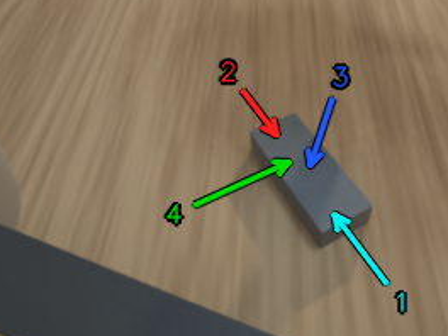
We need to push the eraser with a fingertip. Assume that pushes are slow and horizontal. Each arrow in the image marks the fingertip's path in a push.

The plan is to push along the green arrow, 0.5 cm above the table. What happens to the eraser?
It slides, and turns clockwise by about 25° (seen from above).

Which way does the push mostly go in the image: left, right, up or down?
right
